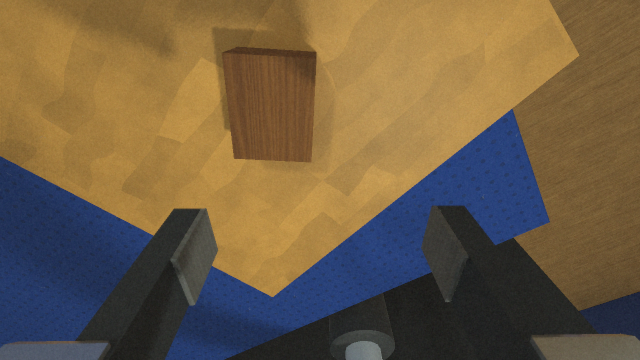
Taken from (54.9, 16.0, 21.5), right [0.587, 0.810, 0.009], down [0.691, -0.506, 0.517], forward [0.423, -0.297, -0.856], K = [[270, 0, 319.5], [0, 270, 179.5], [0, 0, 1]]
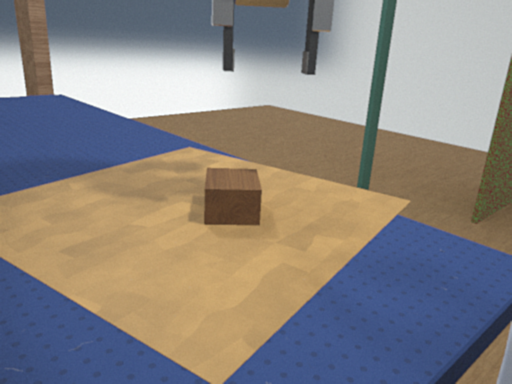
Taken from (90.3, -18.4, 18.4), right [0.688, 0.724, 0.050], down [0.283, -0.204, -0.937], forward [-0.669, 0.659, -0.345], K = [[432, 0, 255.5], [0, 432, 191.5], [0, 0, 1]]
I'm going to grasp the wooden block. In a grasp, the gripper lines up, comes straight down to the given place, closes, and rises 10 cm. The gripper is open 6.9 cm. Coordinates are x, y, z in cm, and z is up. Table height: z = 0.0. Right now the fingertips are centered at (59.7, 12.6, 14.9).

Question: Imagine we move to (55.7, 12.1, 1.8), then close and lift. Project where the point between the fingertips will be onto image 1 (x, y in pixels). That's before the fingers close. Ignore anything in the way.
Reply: (277, 66)

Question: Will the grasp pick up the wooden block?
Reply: Yes

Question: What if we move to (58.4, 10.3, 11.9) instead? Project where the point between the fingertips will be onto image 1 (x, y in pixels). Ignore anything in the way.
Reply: (257, 187)

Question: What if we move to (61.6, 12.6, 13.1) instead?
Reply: (346, 228)
